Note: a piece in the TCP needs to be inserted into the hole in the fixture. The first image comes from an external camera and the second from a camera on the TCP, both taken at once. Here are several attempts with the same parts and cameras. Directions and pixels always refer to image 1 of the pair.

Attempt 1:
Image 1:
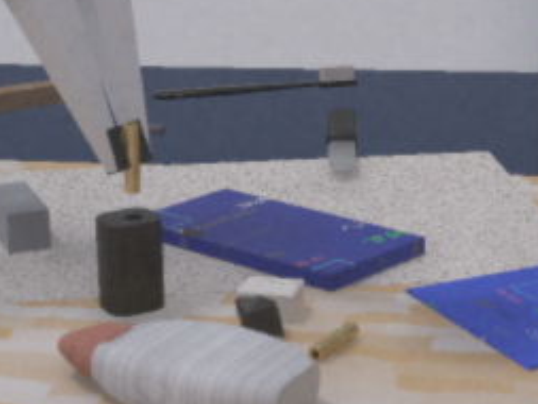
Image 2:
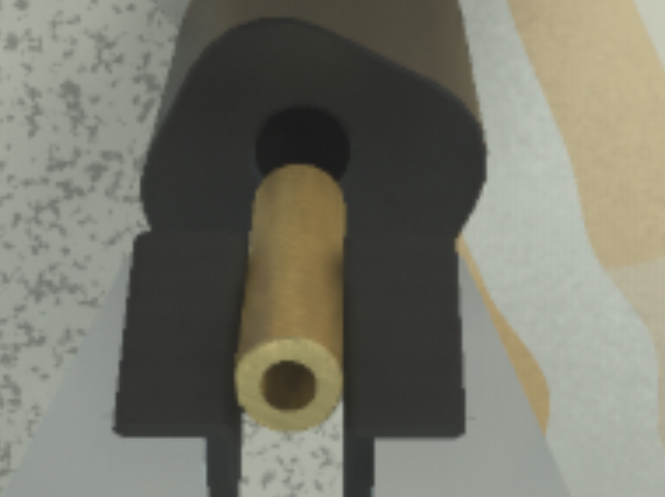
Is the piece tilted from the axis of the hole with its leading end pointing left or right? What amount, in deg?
0°
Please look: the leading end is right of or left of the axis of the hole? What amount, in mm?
0.0 mm

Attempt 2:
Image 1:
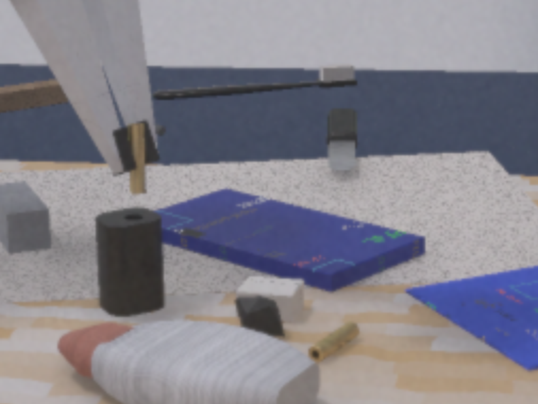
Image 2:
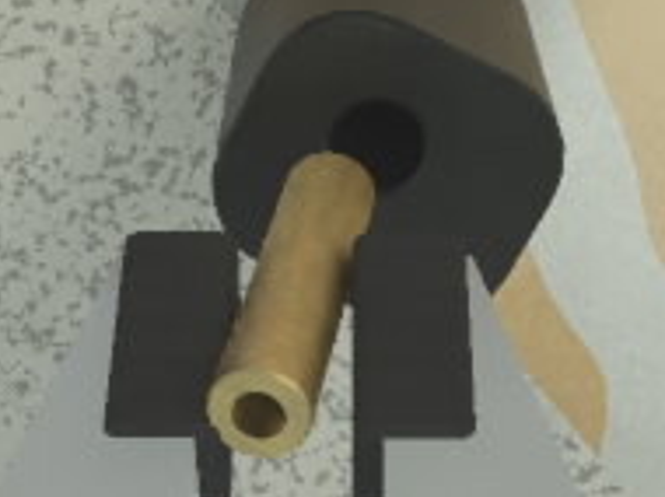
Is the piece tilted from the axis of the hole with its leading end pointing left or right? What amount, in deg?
0°
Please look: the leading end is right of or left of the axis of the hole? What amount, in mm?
right, 2.2 mm

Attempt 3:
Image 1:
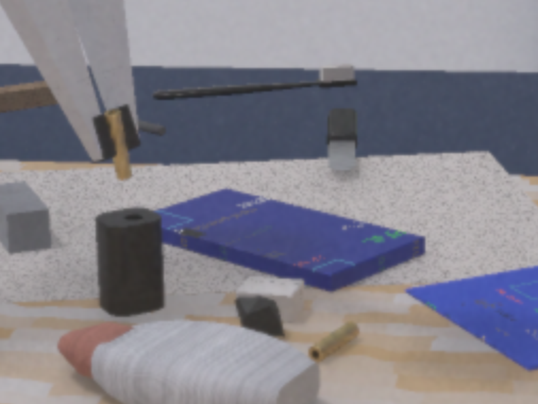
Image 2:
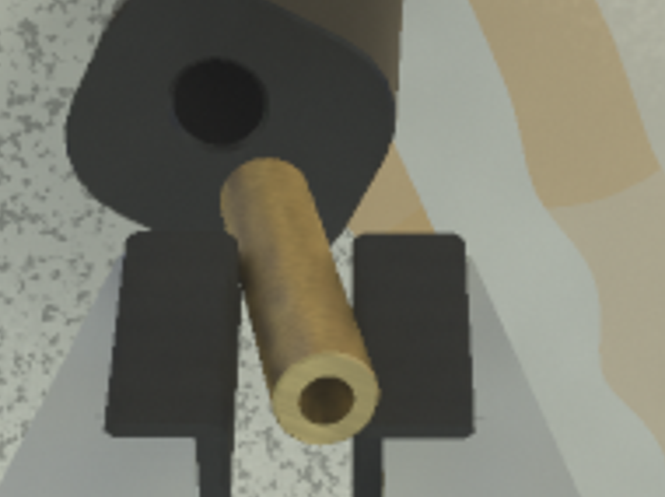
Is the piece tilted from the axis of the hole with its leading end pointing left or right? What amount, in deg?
right, 8°
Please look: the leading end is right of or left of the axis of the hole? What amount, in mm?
left, 3.0 mm

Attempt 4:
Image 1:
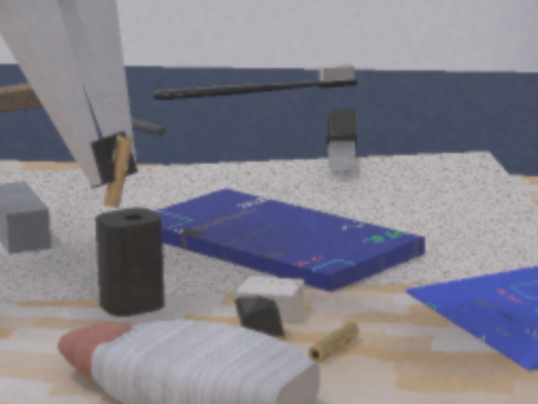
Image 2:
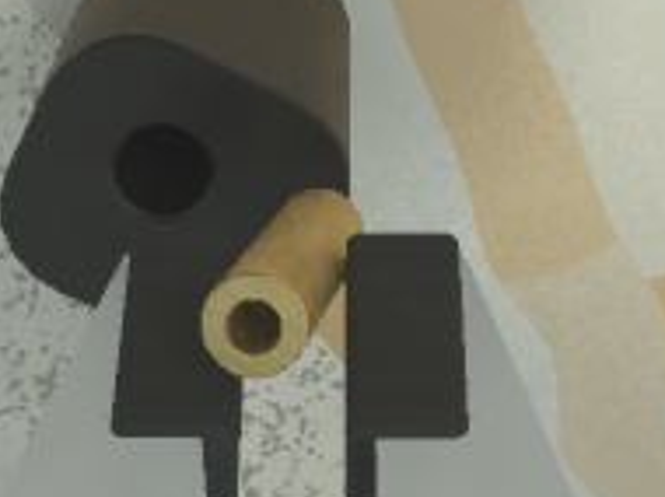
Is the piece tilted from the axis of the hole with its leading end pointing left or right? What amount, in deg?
left, 14°
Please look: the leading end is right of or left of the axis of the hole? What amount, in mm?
left, 8.6 mm
